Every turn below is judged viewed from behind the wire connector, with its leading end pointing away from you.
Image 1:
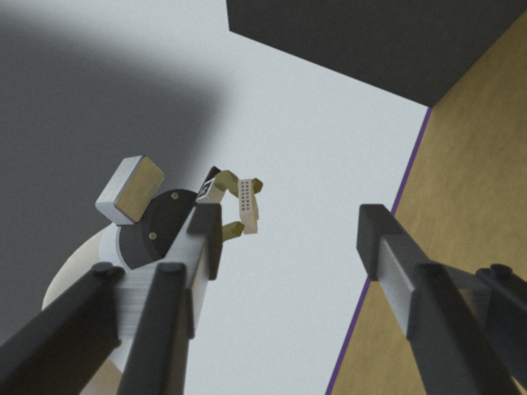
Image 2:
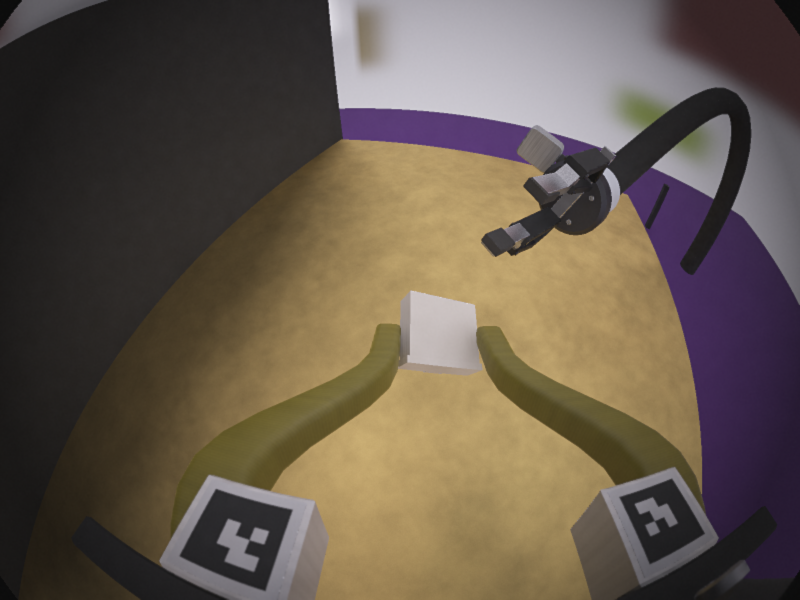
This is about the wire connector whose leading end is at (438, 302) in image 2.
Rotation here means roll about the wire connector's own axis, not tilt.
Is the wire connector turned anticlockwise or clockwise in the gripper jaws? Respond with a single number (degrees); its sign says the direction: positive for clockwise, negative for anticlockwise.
24

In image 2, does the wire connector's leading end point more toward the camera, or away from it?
Away
